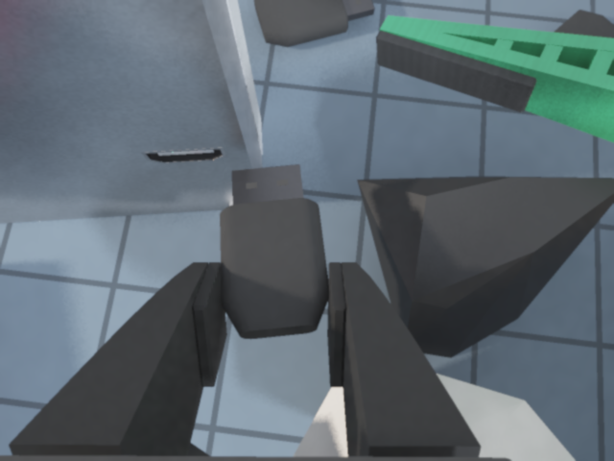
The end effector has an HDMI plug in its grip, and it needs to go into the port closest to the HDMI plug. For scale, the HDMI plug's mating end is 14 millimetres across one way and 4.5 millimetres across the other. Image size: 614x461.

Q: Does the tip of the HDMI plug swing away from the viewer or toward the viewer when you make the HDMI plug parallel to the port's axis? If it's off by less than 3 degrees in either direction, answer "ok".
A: toward
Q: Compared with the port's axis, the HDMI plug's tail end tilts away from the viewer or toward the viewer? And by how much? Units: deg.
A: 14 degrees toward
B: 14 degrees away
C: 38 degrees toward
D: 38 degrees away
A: A
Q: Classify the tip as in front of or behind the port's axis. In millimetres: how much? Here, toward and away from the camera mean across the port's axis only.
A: behind, 1.0 mm
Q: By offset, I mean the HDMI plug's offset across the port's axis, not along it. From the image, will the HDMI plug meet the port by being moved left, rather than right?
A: Yes
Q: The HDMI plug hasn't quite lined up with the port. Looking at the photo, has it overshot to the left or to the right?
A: It has overshot to the right.
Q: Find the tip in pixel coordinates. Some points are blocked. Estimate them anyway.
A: (266,172)
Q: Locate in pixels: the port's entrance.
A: (185,156)
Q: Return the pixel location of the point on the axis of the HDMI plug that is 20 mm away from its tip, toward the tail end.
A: (273,260)
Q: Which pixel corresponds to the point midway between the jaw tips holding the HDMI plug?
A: (276,299)
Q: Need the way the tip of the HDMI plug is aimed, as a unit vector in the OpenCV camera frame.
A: [-0.10, -0.88, 0.46]
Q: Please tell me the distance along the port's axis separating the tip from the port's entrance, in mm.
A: 3.3 mm
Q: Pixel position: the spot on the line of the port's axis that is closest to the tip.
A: (186,171)
